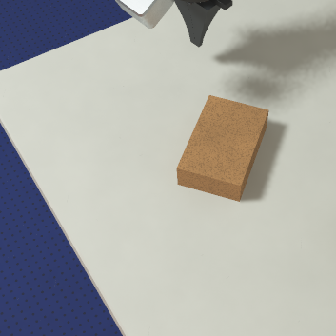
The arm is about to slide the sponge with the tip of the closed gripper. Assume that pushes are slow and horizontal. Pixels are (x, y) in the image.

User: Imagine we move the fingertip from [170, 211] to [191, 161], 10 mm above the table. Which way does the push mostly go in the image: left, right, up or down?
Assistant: up

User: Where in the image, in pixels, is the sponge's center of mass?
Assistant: [223, 146]

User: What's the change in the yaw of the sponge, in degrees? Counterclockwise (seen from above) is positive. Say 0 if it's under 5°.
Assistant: -16
